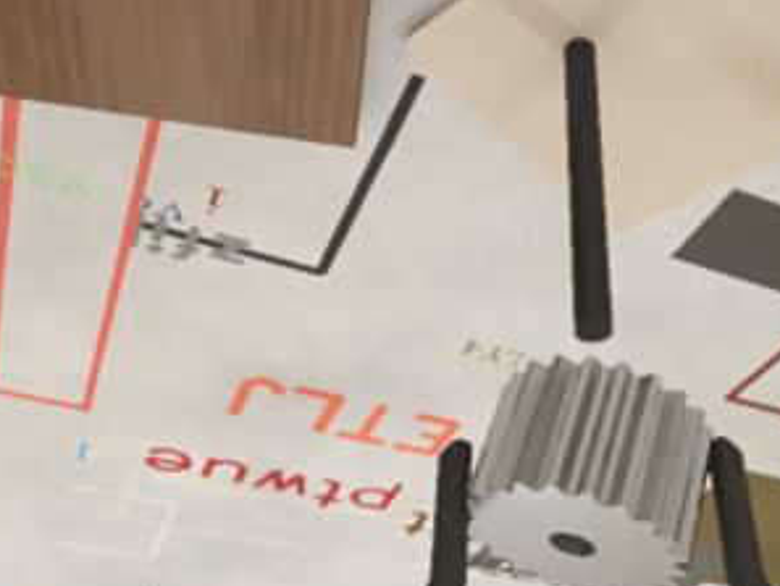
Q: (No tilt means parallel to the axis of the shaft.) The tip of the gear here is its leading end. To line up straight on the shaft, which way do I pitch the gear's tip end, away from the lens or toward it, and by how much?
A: Toward the lens, 2°
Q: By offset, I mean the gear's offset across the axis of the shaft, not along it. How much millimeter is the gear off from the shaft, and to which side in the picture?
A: 1.0 mm to the right
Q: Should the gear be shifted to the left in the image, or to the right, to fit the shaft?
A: It should be shifted to the left.
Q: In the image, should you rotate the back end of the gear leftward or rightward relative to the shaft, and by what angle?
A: Rightward, 16°
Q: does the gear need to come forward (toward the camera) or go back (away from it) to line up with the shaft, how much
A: forward, 1.4 mm
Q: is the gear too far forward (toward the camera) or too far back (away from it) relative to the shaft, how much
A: too far back, 1.4 mm
